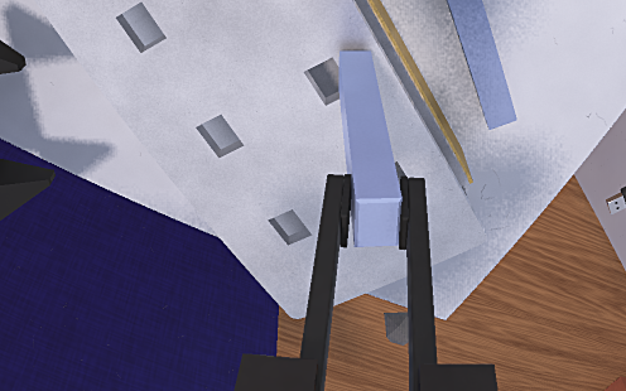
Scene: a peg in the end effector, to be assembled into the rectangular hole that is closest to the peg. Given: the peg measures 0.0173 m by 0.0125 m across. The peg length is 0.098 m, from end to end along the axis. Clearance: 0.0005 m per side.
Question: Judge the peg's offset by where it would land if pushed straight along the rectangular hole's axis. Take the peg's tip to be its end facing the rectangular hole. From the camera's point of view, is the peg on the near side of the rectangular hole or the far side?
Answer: The near side.
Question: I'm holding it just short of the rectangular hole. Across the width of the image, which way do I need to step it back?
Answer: To the left.
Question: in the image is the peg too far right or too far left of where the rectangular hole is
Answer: too far right
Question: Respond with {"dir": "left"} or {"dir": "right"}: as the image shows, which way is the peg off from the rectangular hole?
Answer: {"dir": "right"}
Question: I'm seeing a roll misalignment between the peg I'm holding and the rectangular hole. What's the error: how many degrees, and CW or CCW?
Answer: 29° CW
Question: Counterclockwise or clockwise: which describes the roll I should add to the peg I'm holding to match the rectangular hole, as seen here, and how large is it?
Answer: Counterclockwise, 29°.
